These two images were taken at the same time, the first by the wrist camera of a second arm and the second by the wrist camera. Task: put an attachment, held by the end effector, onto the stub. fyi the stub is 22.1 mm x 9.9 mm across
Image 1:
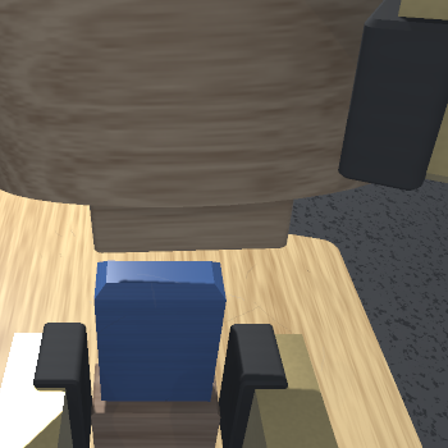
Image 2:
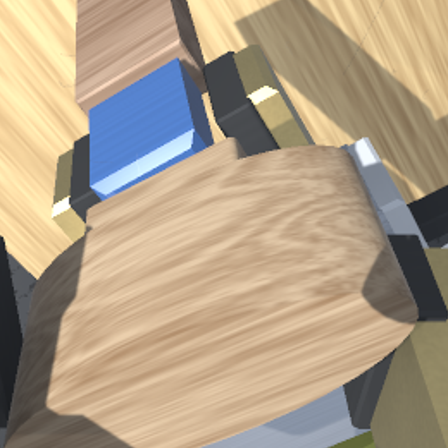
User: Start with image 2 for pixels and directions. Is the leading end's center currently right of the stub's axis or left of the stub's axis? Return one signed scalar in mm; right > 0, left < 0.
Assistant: 3.7
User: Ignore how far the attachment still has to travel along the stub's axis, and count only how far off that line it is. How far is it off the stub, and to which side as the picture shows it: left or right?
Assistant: 3.7 mm to the right
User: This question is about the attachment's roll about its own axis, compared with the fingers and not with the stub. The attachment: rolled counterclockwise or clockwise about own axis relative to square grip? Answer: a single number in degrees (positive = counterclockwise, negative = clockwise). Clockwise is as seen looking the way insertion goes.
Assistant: 31
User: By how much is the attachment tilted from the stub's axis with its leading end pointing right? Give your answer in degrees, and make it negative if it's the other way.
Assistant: 4
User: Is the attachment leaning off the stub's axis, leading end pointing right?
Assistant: Yes
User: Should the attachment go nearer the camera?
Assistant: No
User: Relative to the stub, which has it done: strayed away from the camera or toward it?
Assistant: toward
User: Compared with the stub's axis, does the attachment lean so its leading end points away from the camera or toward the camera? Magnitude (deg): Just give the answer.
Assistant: Away, 2 deg
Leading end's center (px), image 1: [187, 222]
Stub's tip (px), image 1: [159, 271]
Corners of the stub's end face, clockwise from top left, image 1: [107, 260], [211, 261], [214, 283], [106, 282]
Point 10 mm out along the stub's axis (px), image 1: [161, 223]
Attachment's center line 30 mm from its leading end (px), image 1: [191, 11]
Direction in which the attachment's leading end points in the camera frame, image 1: [0.05, 0.76, 0.65]
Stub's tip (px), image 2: [156, 182]
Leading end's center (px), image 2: [181, 206]
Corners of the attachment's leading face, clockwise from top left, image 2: [84, 209], [233, 133], [277, 204], [135, 271]
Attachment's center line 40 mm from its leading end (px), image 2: [192, 394]
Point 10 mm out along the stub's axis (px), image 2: [160, 216]
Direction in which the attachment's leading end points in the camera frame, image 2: [-0.01, -0.59, 0.81]
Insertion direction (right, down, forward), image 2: [-0.08, -0.61, 0.79]
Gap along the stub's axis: 10.2 mm
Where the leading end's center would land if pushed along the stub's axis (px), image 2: [175, 172]
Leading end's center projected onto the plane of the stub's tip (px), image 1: [183, 272]
